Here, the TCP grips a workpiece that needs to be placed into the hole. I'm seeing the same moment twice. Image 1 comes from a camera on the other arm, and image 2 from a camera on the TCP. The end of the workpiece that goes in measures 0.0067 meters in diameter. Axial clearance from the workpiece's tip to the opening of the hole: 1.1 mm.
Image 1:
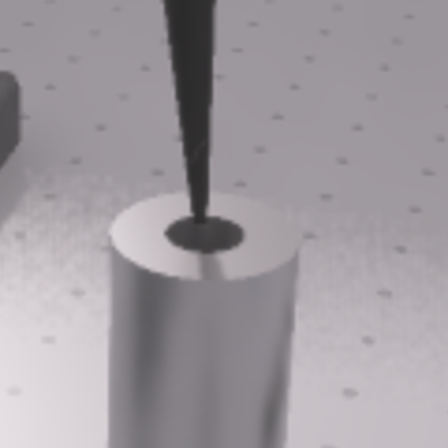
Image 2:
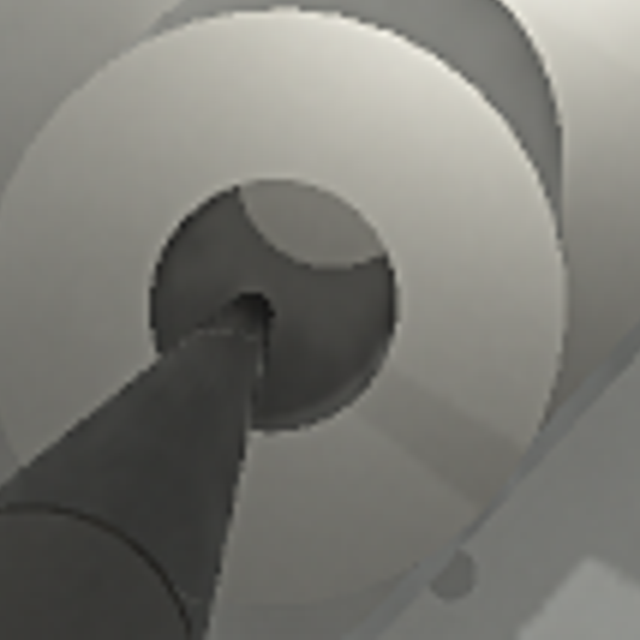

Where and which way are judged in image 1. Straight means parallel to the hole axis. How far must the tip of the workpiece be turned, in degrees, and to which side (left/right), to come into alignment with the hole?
5 degrees, left
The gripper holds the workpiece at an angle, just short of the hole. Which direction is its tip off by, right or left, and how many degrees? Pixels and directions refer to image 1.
Right, 5 degrees
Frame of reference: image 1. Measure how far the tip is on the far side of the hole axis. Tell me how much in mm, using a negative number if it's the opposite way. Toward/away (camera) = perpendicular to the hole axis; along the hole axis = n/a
0.3
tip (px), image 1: [200, 221]
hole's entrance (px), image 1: [205, 234]
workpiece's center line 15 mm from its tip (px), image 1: [192, 66]
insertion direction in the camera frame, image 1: [0.01, 0.90, 0.44]
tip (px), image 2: [250, 315]
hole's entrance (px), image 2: [273, 305]
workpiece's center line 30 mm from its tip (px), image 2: [81, 591]
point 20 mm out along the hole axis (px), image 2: [221, 421]
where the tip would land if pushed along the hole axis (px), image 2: [253, 309]
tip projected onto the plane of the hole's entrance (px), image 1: [199, 232]
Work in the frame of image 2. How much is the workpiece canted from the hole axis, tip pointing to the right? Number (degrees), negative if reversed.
3
